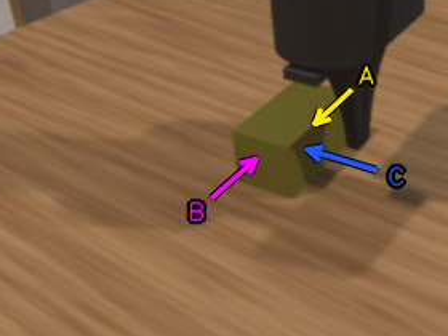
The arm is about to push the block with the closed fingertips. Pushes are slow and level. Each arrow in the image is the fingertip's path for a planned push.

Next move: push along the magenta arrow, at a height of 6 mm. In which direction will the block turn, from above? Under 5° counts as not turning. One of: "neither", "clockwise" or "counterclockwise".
clockwise
